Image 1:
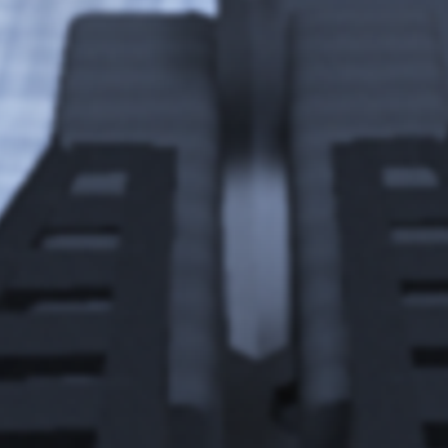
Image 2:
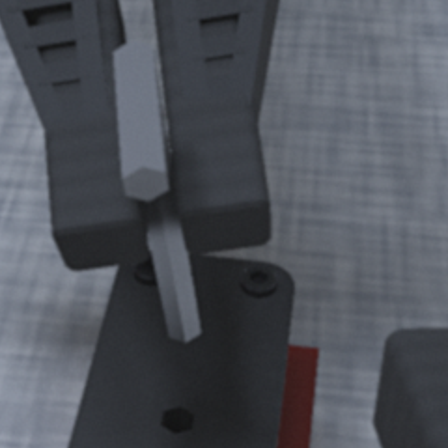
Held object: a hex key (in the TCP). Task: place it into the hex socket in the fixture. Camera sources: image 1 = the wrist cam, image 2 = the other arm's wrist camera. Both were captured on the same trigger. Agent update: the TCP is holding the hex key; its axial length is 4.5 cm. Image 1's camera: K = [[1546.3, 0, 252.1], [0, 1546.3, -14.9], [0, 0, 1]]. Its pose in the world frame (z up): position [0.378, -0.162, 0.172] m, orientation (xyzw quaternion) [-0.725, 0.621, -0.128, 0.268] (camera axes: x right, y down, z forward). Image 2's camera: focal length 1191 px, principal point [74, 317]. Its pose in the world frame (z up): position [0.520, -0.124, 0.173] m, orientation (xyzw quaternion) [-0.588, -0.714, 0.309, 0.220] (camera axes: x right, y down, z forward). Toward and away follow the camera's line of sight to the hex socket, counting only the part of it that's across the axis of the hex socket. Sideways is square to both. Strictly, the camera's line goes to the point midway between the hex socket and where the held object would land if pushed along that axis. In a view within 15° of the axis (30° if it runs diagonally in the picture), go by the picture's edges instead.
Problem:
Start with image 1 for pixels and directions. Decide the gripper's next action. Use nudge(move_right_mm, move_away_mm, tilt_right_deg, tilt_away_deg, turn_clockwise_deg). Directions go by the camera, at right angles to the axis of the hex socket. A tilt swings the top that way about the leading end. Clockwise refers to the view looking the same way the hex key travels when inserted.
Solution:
nudge(0.8, 0.0, -10, -4, 13)
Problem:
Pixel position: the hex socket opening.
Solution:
[296, 406]
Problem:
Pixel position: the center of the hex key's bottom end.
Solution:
[257, 333]
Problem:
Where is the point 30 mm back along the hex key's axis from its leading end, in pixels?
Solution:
[252, 85]
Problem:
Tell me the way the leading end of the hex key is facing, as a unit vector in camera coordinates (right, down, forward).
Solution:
[0.01, 0.66, 0.75]
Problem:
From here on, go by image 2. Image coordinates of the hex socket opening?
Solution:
[177, 420]
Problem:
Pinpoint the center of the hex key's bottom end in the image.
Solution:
[184, 329]
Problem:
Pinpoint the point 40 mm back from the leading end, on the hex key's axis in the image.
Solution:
[140, 95]
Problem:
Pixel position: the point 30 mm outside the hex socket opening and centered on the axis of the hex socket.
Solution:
[180, 258]
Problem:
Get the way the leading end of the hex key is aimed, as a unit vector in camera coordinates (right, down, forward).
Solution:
[0.18, 0.59, 0.78]
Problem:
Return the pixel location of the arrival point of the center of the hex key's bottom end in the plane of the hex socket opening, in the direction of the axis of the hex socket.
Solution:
[182, 418]
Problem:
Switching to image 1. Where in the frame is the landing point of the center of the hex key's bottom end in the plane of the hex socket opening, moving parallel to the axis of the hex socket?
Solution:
[288, 410]
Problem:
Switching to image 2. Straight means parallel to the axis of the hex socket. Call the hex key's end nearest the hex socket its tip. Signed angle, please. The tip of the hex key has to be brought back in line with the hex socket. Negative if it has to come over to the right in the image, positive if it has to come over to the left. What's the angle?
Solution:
7.2°
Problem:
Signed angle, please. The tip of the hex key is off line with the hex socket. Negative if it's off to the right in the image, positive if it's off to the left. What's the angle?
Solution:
-7.2°
